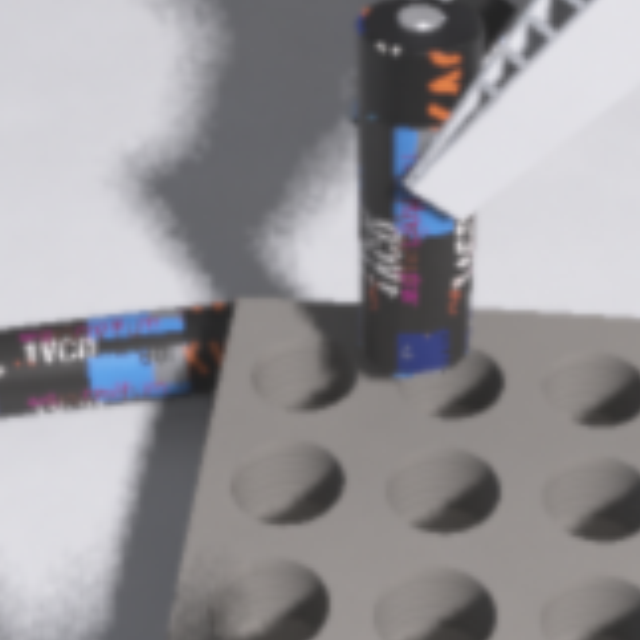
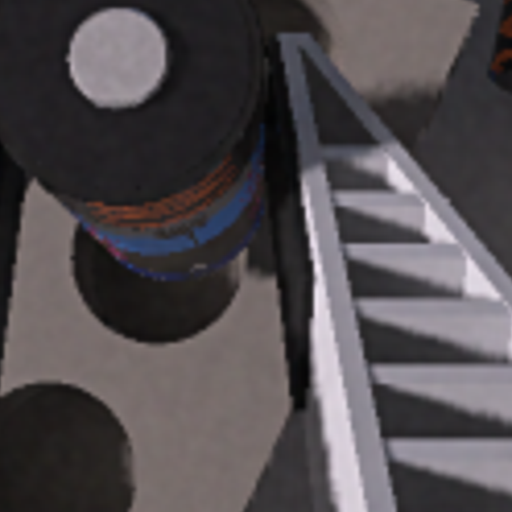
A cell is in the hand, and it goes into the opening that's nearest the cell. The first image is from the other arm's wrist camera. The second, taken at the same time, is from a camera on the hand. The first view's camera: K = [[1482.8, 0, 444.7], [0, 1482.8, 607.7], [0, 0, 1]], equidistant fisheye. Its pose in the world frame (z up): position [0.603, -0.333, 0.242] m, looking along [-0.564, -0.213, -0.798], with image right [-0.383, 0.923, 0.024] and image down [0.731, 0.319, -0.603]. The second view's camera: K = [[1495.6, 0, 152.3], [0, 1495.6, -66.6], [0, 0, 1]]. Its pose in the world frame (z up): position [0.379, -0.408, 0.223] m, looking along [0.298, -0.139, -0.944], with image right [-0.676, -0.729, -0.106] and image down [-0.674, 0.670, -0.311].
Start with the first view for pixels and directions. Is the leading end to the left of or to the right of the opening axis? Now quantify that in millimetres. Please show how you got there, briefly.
Leading end at (415, 343), opening at (450, 380)
Gap along the axis ≈ 9.7 mm
Pushed straight in, it lands at (414, 379)
Its miss has a component of 35.8 px to the left
Scale that way ≈ 5.07 px/mm
Offset = 35.8 / 5.07 = 7.1 mm
Answer: left, 7.1 mm
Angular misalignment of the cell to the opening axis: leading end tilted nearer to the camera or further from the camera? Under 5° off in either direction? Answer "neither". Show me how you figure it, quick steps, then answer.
If it were straight, the cell would be seen about 47° from end-on
It's seen about 49° from end-on
Its top leans 49 - 47 = 2° further from the camera, so its leading end points nearer to the camera
Answer: neither
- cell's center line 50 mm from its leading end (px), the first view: (418, 123)
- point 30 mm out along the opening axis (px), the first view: (454, 263)
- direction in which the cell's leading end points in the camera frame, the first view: [-0.02, 0.63, 0.78]
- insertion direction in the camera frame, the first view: [-0.02, 0.60, 0.80]
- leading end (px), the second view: (176, 189)
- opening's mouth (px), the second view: (157, 253)
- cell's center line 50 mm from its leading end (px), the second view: (142, 110)
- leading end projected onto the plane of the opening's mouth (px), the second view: (183, 201)
